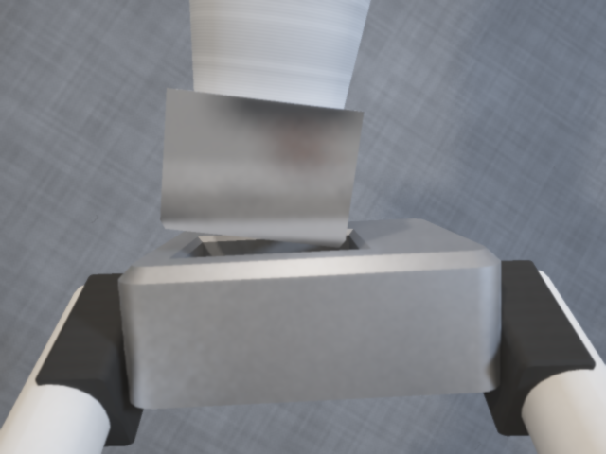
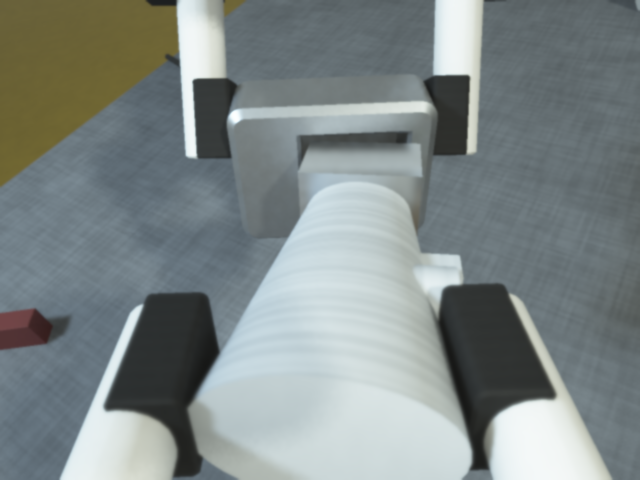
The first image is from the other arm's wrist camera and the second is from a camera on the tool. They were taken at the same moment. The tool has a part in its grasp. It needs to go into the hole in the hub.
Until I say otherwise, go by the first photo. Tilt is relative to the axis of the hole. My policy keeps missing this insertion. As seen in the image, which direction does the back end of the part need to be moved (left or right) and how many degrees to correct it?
Left, 9 degrees
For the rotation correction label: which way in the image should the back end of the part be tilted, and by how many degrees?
Left, 9°
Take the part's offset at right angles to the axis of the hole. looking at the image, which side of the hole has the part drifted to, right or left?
left
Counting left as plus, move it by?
-2.5 mm
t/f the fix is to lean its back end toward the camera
false
